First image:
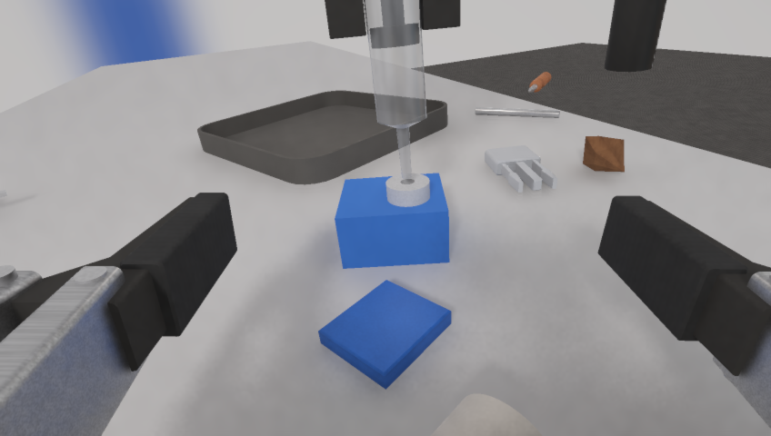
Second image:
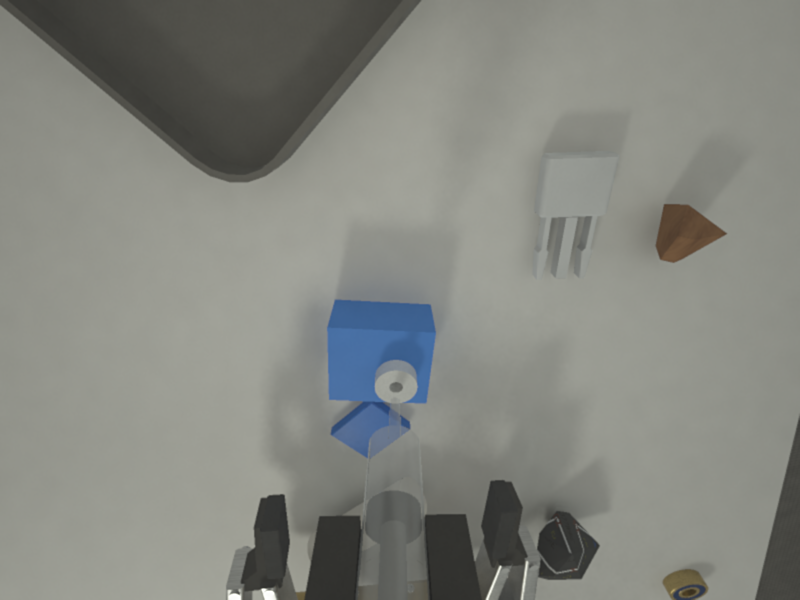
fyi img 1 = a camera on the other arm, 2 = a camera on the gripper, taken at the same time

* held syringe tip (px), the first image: (406, 177)
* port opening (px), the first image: (407, 181)
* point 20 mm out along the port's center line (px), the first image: (404, 132)
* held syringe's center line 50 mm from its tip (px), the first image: (394, 36)
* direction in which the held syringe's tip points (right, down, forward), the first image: [0.10, 0.89, 0.44]
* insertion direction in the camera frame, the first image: [0.08, 0.87, 0.48]
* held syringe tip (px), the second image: (395, 401)
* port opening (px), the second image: (396, 387)
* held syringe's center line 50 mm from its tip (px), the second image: (393, 517)
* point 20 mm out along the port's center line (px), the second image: (396, 424)
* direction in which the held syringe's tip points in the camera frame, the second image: [0.00, -0.44, 0.90]
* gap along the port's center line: 4 mm
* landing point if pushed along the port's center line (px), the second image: (394, 395)
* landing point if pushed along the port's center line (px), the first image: (407, 185)

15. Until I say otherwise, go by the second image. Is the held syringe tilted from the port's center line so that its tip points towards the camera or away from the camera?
away

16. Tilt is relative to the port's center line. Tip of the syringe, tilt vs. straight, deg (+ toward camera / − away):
-2°

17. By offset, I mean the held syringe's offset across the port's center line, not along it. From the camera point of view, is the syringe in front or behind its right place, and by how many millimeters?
Behind, 4 mm

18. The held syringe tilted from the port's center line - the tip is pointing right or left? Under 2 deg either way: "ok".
ok

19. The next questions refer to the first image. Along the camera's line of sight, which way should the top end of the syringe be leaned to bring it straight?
Toward the camera
